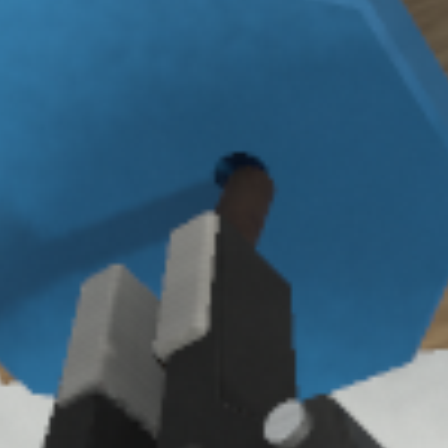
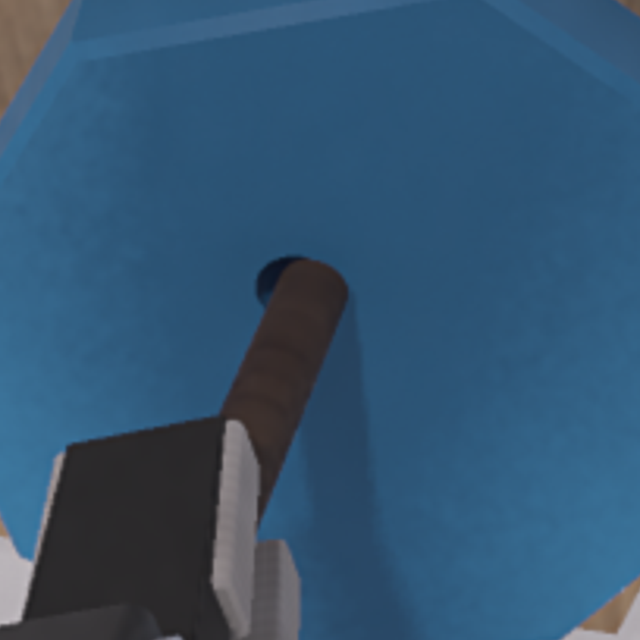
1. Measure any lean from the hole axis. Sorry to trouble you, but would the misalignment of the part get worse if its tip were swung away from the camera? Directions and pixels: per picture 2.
No

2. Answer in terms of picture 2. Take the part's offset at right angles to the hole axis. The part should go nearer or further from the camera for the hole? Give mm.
Further, 1 mm.

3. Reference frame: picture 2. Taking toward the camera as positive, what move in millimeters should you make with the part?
-1 mm

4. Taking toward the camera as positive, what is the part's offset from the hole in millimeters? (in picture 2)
1 mm

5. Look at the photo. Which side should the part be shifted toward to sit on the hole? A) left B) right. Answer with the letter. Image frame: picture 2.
A

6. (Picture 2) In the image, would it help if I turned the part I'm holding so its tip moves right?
No

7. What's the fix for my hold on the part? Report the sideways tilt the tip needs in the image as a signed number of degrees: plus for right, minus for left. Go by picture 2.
-13°
